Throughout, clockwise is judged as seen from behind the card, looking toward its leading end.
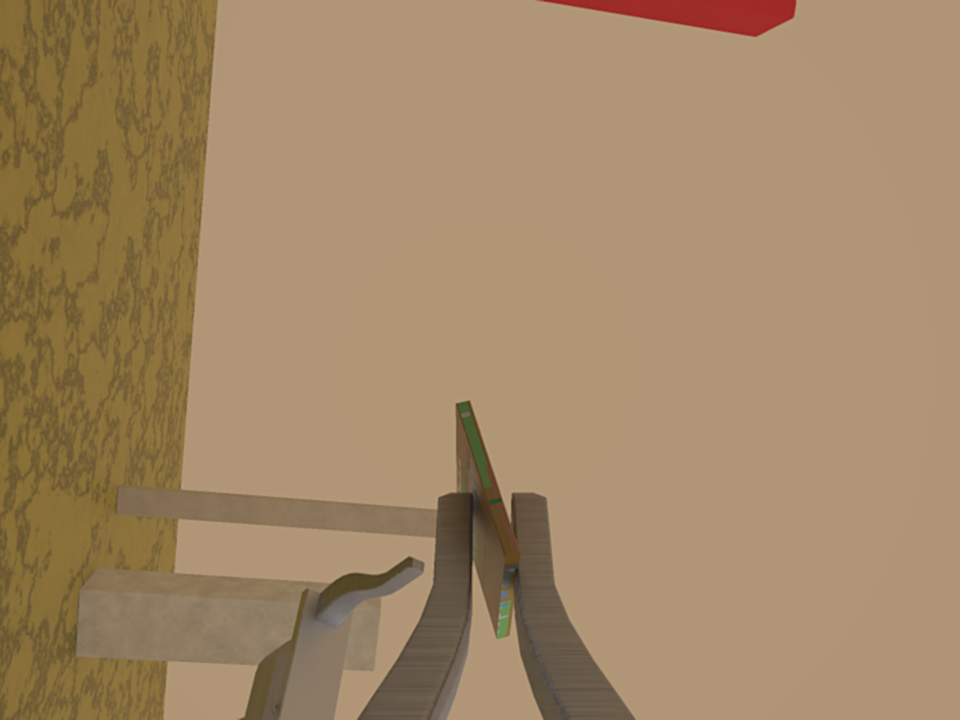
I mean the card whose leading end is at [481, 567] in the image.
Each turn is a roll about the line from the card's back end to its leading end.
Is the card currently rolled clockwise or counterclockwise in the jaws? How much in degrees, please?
Counterclockwise, 16°
